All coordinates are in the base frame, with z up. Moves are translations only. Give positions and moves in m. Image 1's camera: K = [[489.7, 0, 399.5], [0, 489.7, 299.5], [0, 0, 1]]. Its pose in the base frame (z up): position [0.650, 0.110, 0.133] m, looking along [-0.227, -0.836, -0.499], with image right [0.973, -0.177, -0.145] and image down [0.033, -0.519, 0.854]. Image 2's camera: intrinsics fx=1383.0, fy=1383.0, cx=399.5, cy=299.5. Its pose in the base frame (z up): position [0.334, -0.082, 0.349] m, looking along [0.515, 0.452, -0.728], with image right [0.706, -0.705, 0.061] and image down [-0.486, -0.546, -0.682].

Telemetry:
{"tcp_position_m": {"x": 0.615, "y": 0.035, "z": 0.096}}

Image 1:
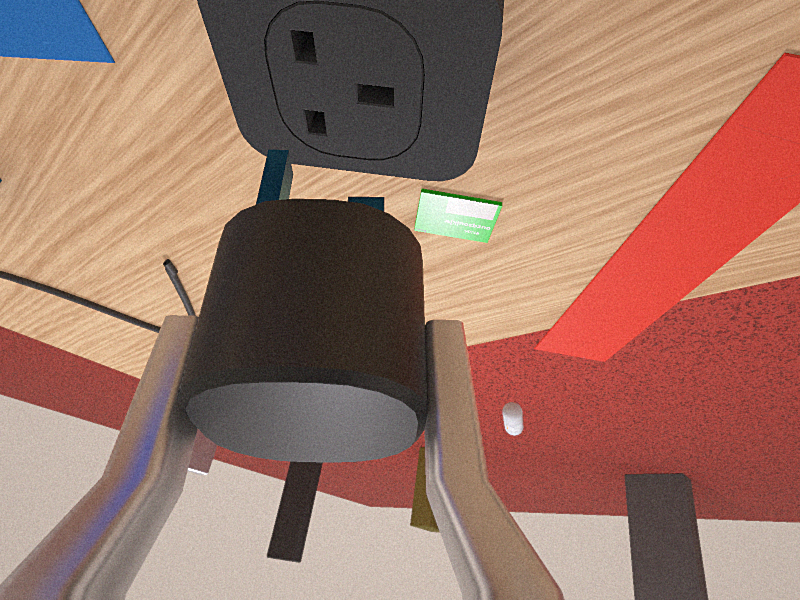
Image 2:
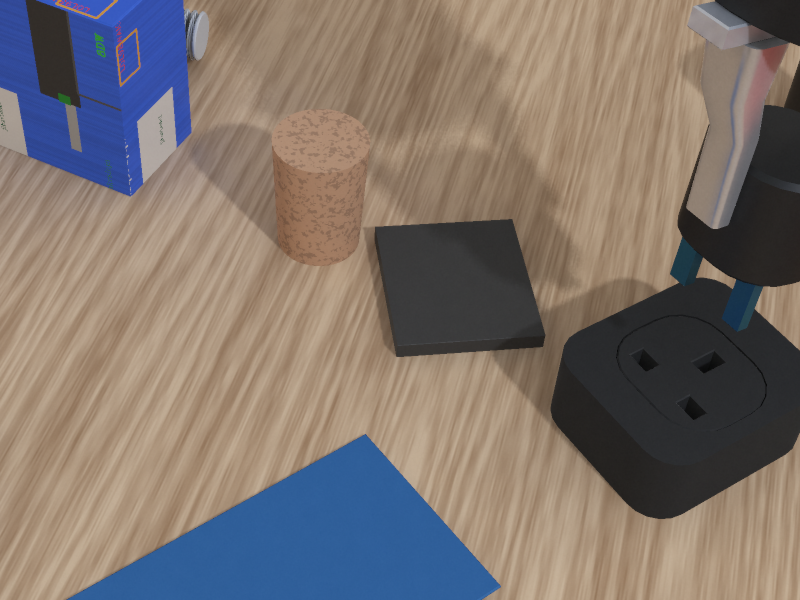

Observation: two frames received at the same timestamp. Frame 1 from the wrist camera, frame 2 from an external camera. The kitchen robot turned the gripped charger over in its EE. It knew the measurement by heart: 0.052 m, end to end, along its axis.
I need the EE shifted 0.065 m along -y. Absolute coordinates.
{"x": 0.615, "y": -0.030, "z": 0.096}

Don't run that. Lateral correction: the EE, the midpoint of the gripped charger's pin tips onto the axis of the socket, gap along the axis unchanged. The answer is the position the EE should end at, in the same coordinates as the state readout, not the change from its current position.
{"x": 0.612, "y": 0.037, "z": 0.096}
